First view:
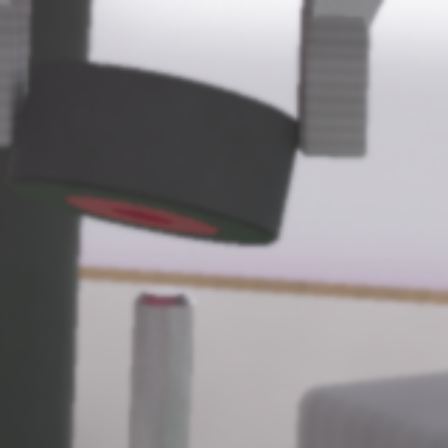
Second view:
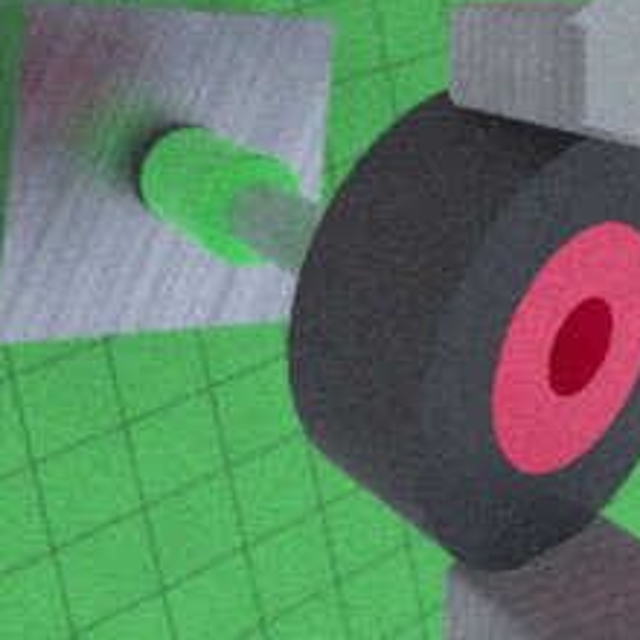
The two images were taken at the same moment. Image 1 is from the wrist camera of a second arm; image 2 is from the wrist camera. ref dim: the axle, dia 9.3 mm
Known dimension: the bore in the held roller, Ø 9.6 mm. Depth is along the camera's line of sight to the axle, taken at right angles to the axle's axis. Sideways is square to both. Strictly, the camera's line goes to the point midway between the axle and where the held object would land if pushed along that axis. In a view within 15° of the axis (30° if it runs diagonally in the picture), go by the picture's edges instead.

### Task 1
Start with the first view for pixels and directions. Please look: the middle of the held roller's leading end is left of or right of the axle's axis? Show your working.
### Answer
Leading end at x=142, y=216, axle at x=164, y=291
Gap along the axis ≈ 11.1 mm
Pushed straight on, it lands at x=139, y=289
Its miss has a component of 24.9 px left
Scale that way ≈ 6.66 px/mm
Offset = 24.9 / 6.66 = 3.7 mm
=> left
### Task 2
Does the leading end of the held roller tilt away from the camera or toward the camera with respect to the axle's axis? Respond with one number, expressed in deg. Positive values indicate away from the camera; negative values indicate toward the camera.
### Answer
-14
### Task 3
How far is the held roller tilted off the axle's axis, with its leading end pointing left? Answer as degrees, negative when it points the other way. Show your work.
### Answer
Leading end at x=142, y=216
10 mm back along its center line: x=156, y=151
If it were straight, that would be at x=144, y=149
The difference has a component of 12.0 px right
At about 6.64 px/mm, that's 12.0 / 6.64 = 1.8 mm
Its rear end leans asin(1.8 / 10) = 10° that way, so its leading end points left
=> 10
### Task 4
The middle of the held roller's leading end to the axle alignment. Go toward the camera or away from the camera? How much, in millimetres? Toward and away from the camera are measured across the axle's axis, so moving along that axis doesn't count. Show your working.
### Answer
The first view: leading end at x=142, y=216, axle at x=164, y=291
The second view: leading end at x=445, y=274, axle at x=387, y=284
Let g be the gap along the axis, d the offset away from the first view's camera, and s the offset to the right in the first view
s ≈ -3.7 mm
In the first view it looks 11.1 mm out along the axis: 0.98 g + 0.18 d = 11.1
In the second view it looks 4.9 mm out along the axis: 0.53 g + 0.71 d + 0.47 s = 4.9
Solving: g = 11.1 mm, d = 1.0 mm
=> toward, 1.0 mm
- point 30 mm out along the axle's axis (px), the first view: x=171, y=92
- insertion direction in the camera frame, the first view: [-0.04, 1.00, 0.03]
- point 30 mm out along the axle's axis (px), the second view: x=544, y=369
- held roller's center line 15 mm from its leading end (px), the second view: x=556, y=333
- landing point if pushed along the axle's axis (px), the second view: x=395, y=249
